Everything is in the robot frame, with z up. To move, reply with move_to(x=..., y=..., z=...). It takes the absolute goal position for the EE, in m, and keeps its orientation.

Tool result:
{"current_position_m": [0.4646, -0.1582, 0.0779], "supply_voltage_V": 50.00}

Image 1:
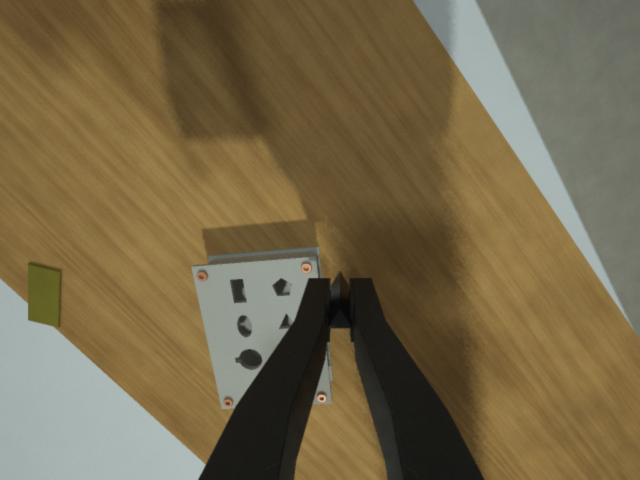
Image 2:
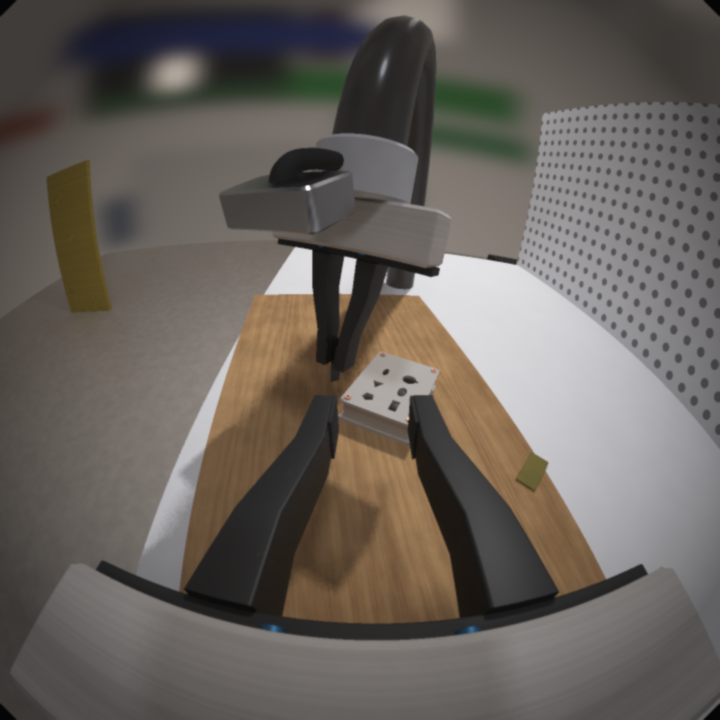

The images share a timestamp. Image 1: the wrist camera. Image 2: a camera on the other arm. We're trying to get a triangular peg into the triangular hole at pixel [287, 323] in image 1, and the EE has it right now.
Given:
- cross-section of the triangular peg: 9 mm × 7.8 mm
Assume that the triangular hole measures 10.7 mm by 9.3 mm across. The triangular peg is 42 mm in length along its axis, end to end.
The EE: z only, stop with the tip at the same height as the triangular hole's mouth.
move_to(x=0.4646, y=-0.1582, z=0.0682)

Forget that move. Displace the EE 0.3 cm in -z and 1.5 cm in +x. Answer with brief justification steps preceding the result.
Now at [0.4646, -0.1582, 0.0779]
Move by [0.0150, 0.0000, -0.0030]
x: 0.4646 + 0.0150 = 0.4796
y: -0.1582 + 0.0000 = -0.1582
z: 0.0779 - 0.0030 = 0.0749
So: move_to(x=0.4796, y=-0.1582, z=0.0749)
